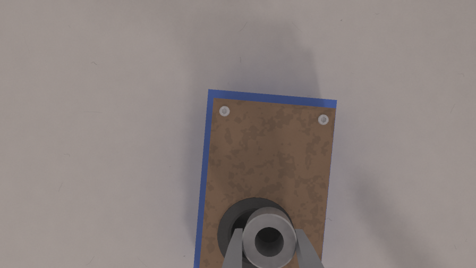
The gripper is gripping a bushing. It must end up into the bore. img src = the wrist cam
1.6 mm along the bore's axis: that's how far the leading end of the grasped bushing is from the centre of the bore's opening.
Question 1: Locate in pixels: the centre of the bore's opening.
(256, 236)
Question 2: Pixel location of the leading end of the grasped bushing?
(268, 230)
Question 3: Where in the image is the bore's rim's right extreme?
(281, 233)
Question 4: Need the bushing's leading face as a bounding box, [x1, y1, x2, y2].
[245, 206, 291, 254]
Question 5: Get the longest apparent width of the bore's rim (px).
51 px
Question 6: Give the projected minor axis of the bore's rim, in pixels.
50 px
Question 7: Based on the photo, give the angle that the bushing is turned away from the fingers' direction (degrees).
19°
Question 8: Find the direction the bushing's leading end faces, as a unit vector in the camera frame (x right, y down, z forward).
[0.07, 0.10, 0.99]
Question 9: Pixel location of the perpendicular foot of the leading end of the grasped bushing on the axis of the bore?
(256, 237)
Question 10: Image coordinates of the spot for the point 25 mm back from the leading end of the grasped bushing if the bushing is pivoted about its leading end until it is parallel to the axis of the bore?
(272, 249)
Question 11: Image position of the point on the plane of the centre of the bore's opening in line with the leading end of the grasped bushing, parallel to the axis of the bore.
(268, 229)
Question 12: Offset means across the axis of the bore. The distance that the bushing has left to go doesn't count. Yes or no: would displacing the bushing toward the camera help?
No
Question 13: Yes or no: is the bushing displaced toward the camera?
Yes
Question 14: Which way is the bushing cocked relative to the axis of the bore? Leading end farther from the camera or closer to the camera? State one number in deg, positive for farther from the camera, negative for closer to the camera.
+8
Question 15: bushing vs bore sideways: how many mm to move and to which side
6 mm, left
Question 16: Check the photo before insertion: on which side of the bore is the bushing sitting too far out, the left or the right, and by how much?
The right, 6 mm
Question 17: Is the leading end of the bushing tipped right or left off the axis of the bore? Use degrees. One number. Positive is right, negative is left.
+2
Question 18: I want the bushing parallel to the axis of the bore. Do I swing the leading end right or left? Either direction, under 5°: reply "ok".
ok
